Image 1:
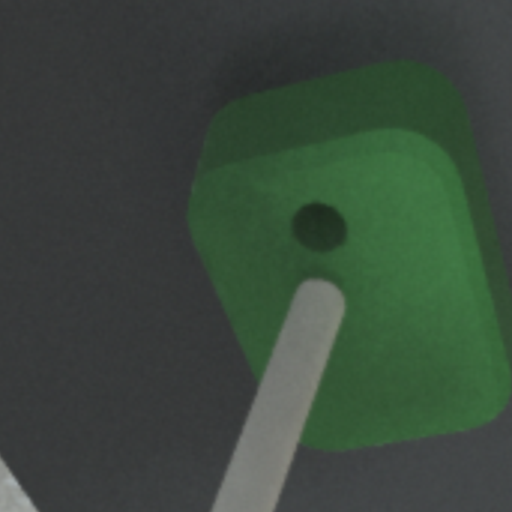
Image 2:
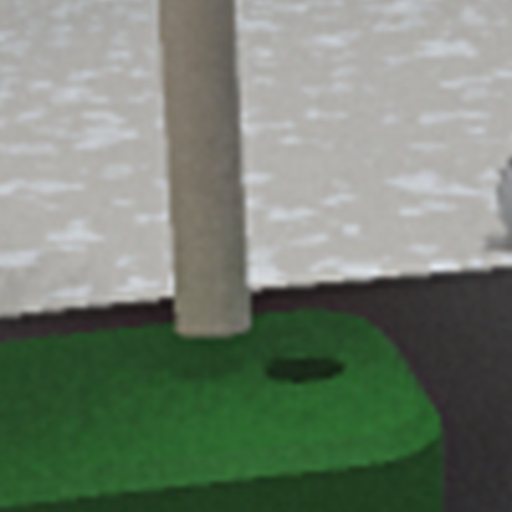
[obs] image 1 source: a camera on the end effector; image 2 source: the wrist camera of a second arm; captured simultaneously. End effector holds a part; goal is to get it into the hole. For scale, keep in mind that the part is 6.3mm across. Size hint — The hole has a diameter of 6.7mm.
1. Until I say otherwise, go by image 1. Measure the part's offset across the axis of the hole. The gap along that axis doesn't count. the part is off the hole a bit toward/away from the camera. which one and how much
away, 7.2 mm
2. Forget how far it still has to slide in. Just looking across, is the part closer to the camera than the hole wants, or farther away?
farther away
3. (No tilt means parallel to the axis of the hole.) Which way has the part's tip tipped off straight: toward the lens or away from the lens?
Toward the lens, by 2°.
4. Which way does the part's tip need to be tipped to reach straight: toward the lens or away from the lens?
Away from the lens, by 2°.
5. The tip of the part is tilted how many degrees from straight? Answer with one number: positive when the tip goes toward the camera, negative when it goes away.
+2°
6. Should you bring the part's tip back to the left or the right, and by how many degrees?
The left, 7°
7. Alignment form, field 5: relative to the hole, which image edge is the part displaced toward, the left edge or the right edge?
Right edge
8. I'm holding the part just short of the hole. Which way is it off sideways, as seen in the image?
Right.
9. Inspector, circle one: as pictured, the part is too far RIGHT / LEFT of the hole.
Right
